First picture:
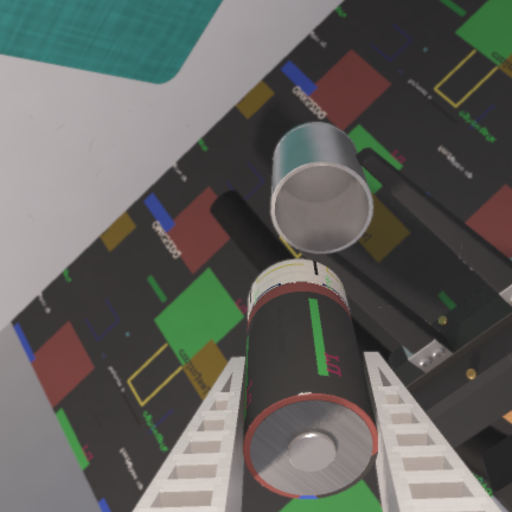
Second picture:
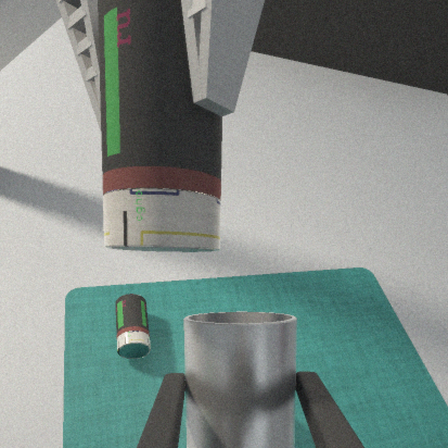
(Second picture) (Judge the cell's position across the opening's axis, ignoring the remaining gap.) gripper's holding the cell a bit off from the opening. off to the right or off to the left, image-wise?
to the left
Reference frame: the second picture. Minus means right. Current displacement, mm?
23.3 mm
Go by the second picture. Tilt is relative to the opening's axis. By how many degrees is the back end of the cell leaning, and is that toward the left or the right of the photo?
2°, toward the right.
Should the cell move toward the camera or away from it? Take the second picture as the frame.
away
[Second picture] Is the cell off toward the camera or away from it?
toward
